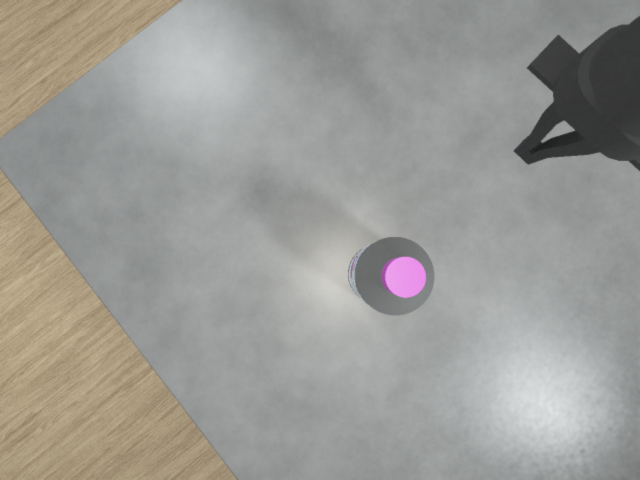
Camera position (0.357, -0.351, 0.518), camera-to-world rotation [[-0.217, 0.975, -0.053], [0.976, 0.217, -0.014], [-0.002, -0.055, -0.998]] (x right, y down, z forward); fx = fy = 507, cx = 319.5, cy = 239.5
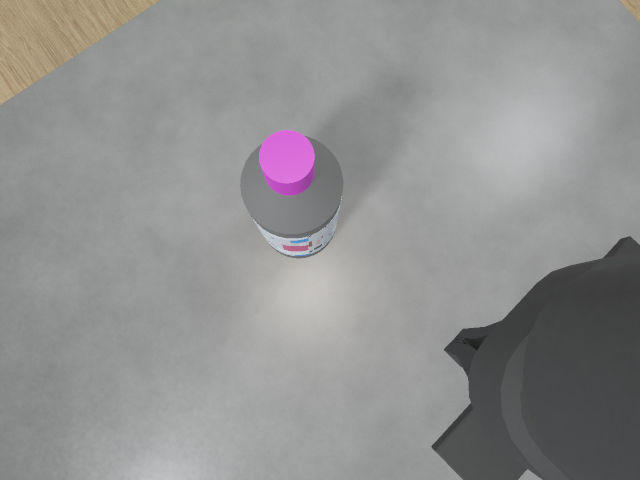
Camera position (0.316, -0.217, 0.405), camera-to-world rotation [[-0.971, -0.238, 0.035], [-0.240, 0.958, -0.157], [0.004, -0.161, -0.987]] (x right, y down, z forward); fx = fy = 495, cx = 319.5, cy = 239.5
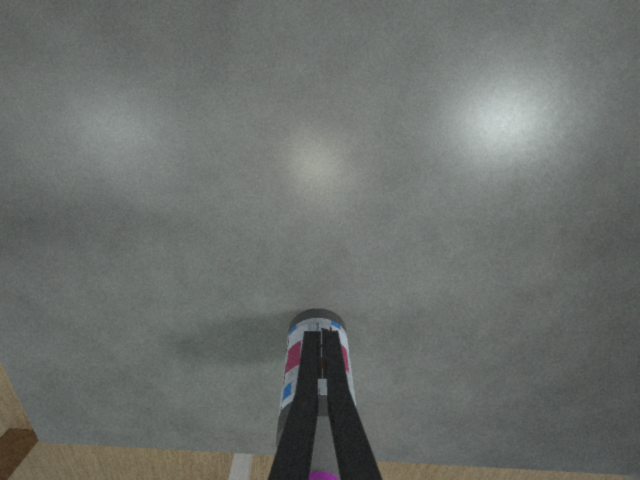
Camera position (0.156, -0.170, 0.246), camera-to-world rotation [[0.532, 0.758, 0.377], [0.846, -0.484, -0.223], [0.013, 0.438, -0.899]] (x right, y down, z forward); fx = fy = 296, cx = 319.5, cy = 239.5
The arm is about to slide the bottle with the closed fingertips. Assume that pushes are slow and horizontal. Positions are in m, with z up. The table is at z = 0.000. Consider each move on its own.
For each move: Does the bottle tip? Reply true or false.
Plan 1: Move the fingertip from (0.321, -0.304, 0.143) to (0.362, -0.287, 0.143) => true
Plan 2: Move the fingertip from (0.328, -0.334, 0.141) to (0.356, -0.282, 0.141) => true
